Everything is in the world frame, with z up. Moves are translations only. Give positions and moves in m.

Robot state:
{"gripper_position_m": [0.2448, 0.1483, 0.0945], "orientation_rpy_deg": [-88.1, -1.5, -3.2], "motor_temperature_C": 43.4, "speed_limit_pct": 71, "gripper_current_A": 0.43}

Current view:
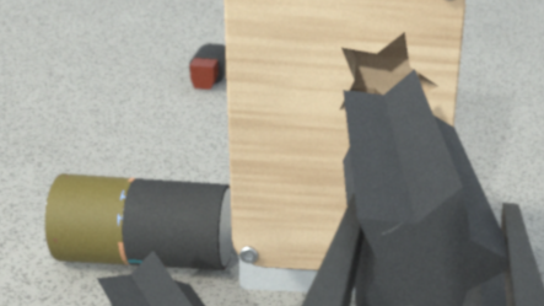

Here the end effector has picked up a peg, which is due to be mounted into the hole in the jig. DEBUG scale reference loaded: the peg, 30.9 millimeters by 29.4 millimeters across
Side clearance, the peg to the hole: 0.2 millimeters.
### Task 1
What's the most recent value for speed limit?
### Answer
71%
